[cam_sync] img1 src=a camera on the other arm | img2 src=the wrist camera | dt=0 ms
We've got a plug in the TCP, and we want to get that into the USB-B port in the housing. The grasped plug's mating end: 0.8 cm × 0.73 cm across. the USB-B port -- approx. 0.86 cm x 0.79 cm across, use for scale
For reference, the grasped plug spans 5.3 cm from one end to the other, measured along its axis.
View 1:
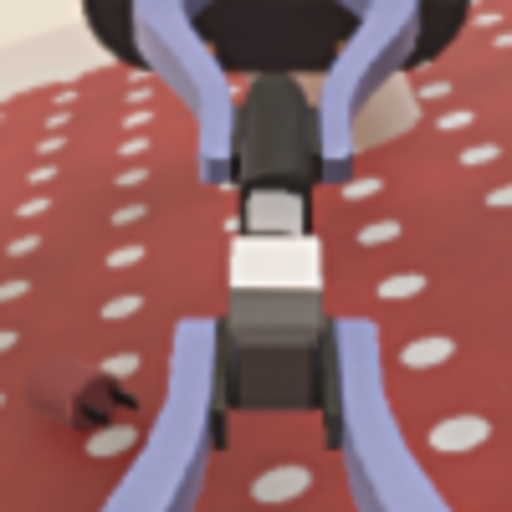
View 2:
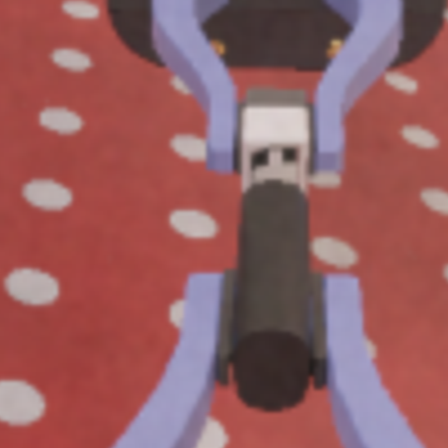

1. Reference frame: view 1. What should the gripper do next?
It's lined up and straight, so push it straight in.

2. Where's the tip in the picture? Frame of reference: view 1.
(275, 255)

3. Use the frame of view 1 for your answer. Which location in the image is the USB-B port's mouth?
(275, 276)

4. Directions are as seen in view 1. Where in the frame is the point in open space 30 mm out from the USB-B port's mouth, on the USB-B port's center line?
(275, 179)

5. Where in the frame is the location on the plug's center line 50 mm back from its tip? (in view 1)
(275, 114)

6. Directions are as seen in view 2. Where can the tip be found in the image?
(274, 185)

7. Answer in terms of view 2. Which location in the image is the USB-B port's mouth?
(274, 170)

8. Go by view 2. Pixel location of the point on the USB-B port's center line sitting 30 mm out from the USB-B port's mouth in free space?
(273, 258)

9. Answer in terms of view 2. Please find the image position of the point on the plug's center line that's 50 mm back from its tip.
(272, 359)

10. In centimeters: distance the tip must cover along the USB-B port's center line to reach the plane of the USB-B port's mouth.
0.57 cm

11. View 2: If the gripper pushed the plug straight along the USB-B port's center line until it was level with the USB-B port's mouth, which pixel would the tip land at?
(274, 170)

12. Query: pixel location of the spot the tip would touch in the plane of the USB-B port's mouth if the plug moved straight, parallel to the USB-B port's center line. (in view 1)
(275, 276)
